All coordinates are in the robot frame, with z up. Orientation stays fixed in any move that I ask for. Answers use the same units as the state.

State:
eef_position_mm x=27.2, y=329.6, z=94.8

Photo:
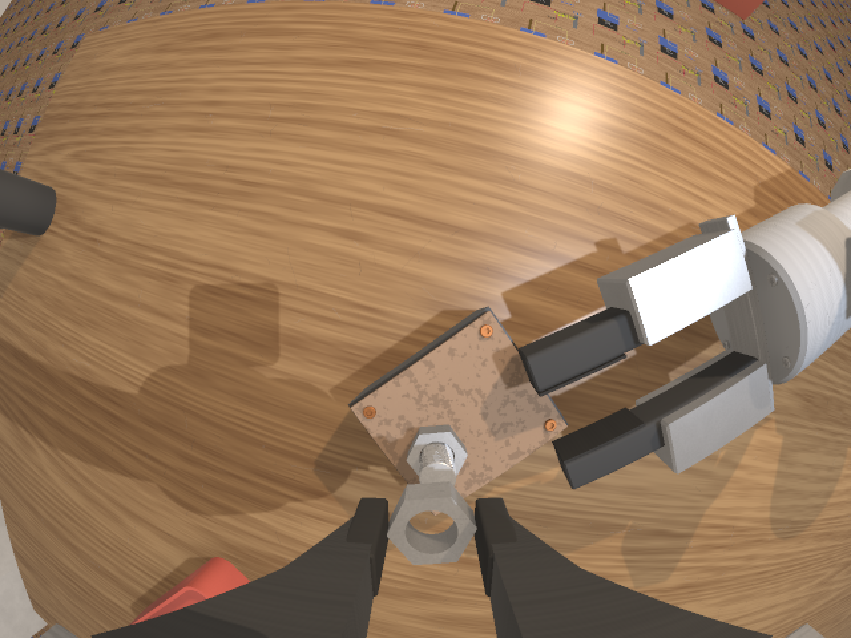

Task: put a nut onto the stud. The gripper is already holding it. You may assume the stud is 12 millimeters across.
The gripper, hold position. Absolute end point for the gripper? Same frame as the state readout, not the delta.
x=27.2, y=329.6, z=94.8
